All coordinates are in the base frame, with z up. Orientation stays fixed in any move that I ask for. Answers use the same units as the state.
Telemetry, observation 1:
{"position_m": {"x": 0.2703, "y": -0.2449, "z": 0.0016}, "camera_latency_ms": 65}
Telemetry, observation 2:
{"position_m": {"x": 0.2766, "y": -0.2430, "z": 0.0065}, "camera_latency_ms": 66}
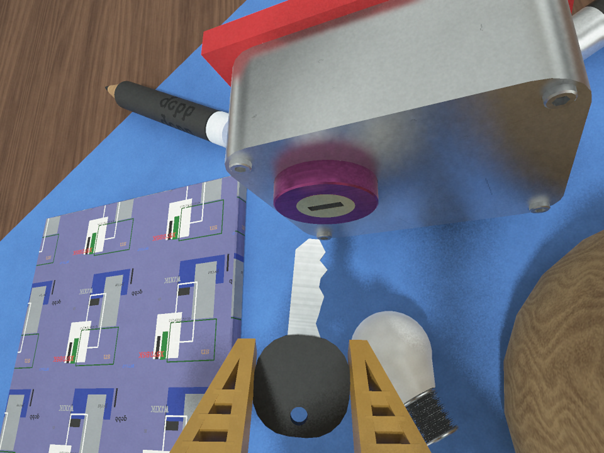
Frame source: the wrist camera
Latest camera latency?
66 ms
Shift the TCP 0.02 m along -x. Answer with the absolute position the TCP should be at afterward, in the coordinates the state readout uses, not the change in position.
{"x": 0.2566, "y": -0.2430, "z": 0.0065}
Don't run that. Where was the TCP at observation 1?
{"x": 0.2703, "y": -0.2449, "z": 0.0016}
